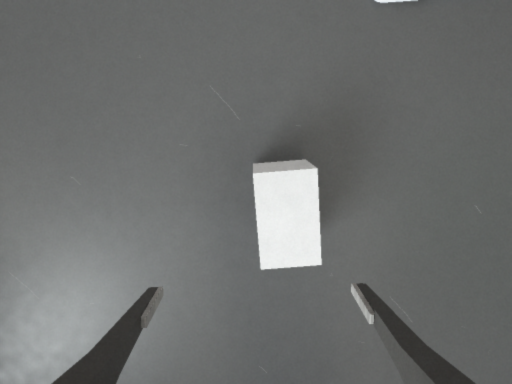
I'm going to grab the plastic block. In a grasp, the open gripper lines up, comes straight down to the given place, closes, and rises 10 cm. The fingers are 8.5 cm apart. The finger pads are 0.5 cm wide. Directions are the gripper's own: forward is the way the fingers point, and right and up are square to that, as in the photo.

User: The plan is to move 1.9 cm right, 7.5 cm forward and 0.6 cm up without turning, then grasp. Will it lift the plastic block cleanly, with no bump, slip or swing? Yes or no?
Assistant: Yes
